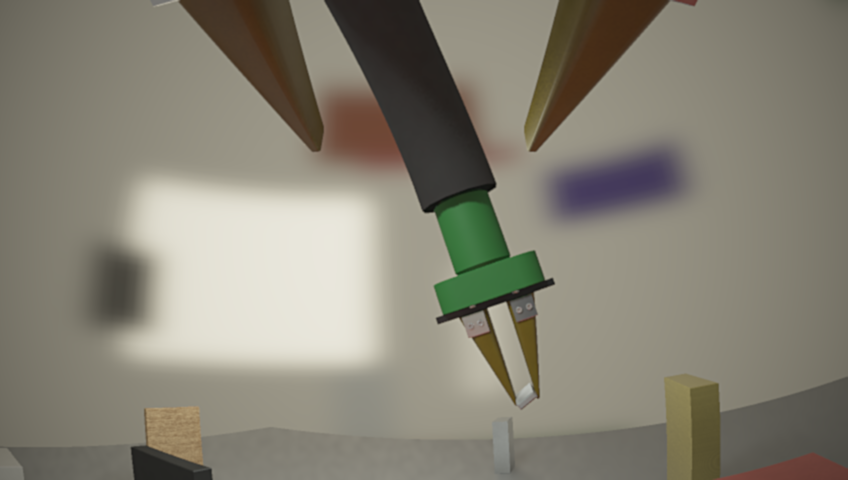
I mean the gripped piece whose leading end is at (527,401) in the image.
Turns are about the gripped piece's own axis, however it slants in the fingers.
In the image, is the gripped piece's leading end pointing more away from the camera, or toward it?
Toward

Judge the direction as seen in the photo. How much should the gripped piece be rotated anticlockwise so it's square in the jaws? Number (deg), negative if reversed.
-23
